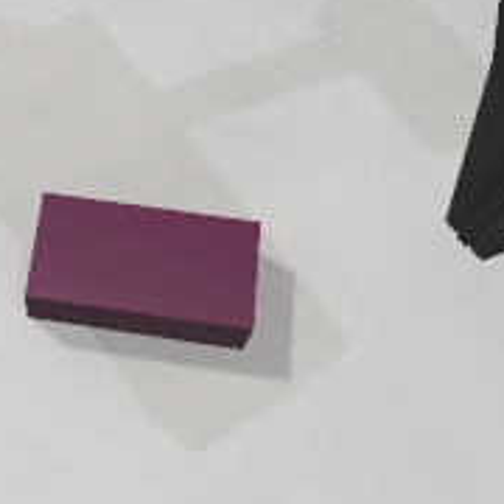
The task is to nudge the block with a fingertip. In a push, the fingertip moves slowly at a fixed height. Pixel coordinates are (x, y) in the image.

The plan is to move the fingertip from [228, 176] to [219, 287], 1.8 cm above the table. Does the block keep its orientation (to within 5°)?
No.
